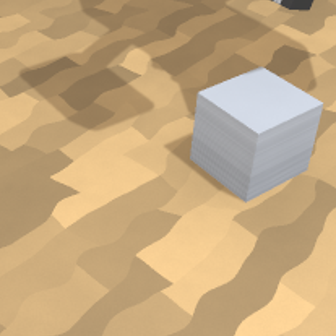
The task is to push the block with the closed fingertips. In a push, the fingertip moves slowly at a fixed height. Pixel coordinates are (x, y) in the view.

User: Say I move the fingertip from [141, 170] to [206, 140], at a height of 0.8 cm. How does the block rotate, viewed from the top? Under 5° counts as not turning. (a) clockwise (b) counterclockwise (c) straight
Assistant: a
